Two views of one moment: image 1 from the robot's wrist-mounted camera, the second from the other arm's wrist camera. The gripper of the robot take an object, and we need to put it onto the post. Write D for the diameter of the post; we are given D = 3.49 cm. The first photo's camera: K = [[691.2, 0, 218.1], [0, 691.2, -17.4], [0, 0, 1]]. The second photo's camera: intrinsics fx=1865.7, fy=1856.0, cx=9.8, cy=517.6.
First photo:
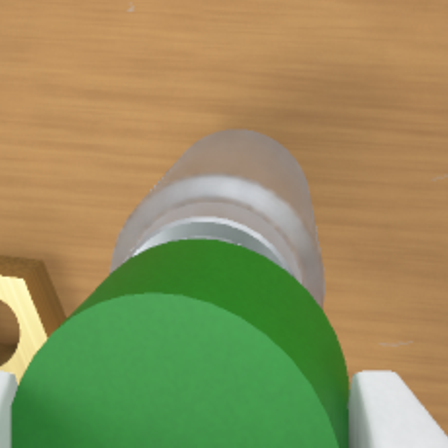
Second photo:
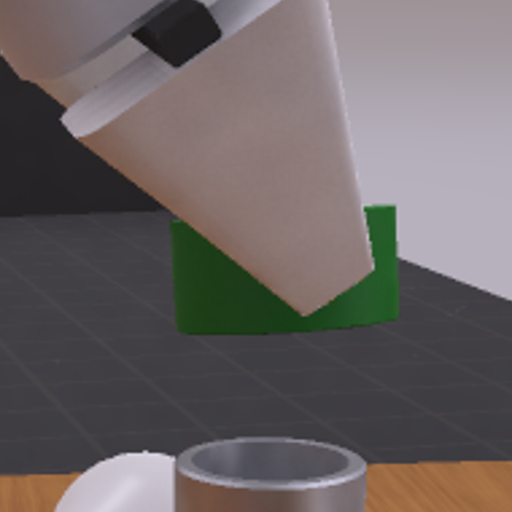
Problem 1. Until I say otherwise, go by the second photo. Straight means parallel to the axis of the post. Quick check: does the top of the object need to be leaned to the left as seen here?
No.
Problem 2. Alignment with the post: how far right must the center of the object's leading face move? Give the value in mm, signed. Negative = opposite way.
-2.4
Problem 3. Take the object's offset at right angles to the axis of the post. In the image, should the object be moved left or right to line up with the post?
Left
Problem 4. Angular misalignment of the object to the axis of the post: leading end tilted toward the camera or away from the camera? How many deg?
6.1 degrees toward
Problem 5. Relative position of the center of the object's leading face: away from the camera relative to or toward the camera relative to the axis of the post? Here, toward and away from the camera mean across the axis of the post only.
Toward
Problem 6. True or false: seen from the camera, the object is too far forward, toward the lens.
True
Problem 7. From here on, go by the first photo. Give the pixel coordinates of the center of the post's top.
[205, 319]
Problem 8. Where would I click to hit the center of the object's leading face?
[206, 381]
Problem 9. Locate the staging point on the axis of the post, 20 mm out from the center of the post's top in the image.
[190, 373]
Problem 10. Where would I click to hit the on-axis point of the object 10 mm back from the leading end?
[188, 423]
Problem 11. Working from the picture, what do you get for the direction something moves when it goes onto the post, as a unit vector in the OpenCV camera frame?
[0.09, 0.09, 0.99]
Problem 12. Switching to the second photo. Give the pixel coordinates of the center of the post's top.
[269, 460]
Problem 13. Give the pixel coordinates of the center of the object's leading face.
[286, 324]
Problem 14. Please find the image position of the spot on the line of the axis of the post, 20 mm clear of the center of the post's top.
[272, 352]
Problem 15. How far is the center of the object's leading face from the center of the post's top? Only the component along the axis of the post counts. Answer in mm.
25.7 mm
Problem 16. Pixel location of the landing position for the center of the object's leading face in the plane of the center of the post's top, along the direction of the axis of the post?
[283, 463]
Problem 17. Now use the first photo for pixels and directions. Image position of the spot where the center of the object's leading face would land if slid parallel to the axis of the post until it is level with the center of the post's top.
[222, 310]
